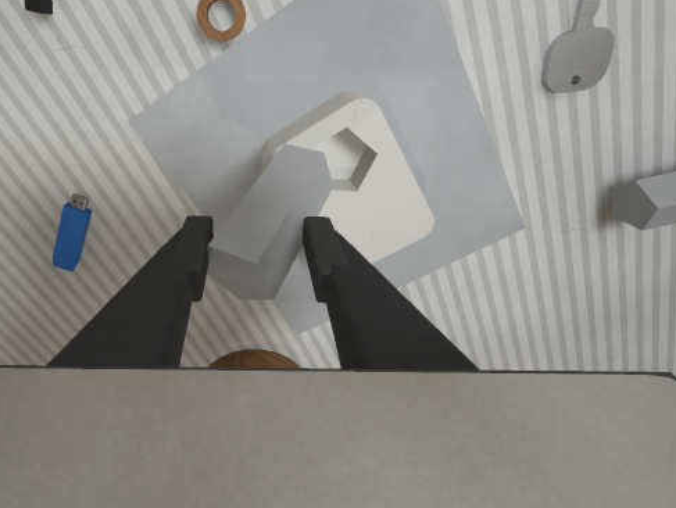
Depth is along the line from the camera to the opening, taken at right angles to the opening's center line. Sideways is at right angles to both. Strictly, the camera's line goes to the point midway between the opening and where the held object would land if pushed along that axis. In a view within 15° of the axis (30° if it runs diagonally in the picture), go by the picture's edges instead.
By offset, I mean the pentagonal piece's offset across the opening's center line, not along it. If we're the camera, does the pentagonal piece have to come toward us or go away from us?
away from us

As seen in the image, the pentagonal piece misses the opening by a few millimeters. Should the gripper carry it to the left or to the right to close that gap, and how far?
To the right, 14.5 mm

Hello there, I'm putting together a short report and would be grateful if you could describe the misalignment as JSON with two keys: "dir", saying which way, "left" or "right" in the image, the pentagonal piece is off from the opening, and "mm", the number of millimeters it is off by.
{"dir": "left", "mm": 14.5}

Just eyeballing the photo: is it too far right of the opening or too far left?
It's too far left.

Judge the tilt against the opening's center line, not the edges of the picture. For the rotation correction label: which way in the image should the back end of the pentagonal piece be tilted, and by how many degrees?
Right, 34°

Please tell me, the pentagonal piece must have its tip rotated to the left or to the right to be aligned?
To the left.

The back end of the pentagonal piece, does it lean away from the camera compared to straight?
Yes

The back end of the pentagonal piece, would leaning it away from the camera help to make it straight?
No
